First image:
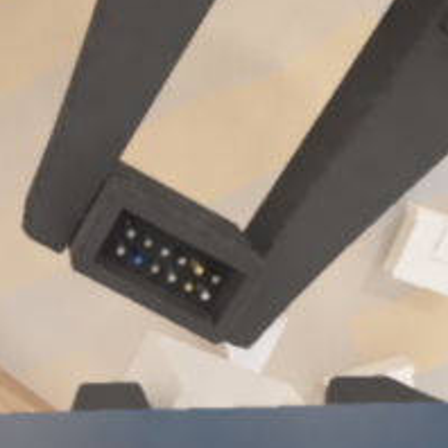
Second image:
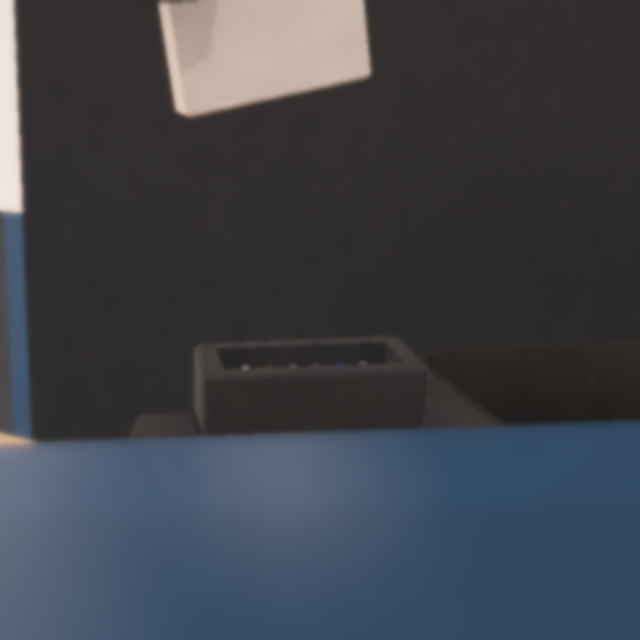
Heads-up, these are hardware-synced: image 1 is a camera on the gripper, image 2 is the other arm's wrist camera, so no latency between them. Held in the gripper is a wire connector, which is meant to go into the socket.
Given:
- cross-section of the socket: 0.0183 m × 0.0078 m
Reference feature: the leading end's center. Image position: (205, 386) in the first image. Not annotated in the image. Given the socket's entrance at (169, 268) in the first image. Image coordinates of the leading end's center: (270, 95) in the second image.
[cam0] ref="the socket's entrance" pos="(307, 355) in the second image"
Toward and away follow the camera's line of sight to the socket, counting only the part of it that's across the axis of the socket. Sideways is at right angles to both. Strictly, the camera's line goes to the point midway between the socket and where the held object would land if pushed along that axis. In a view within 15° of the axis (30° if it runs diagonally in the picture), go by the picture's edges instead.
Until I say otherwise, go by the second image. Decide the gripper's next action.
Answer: Tilt the wire connector's tail end 9° right, pivoting on its leading end. Twist it 3° clockwise, as seen from its tail end. Move the wire connector 4.6 mm right and 4.1 mm toward the camera. Then guide it straight in.
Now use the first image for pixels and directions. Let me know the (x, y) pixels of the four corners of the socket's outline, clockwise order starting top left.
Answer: (122, 207), (248, 275), (215, 327), (91, 261)
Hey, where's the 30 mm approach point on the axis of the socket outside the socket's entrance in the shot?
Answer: (204, 347)
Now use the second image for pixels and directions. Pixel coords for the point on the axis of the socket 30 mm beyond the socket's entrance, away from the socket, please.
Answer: (320, 47)
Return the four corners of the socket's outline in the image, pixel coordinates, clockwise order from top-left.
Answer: (215, 348), (385, 341), (404, 362), (223, 369)
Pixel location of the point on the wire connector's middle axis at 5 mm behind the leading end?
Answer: (263, 43)
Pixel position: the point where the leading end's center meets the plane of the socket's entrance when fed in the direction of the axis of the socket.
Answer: (263, 343)
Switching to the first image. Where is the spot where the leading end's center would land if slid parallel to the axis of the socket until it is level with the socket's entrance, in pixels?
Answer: (175, 314)
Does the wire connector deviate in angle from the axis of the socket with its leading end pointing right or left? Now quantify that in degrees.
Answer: Left, 5°
